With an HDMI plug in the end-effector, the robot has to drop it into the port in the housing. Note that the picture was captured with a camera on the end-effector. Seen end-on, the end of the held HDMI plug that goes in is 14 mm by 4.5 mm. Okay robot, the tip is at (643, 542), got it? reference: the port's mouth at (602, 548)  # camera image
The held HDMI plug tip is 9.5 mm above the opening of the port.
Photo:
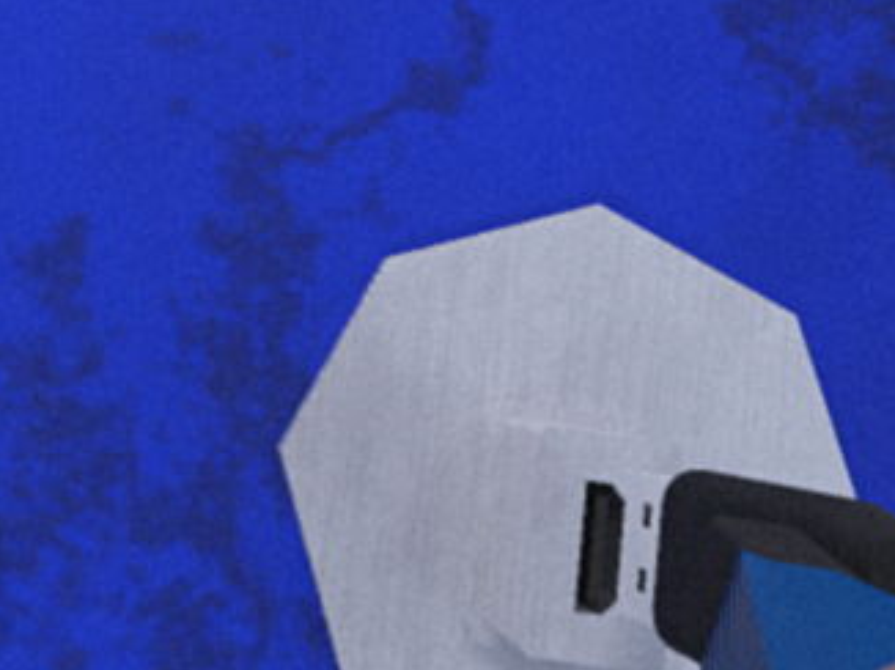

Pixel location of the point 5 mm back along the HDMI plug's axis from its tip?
(672, 552)

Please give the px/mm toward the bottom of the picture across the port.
9.2

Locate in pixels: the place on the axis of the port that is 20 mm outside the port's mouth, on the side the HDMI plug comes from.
(716, 592)

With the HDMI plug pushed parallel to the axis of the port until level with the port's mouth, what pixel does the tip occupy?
(594, 525)

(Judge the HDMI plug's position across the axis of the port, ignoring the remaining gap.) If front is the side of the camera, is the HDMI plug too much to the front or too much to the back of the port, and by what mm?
Too much to the front, 1.5 mm.

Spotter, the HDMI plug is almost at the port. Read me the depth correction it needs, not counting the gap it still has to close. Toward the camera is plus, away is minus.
-1.5 mm
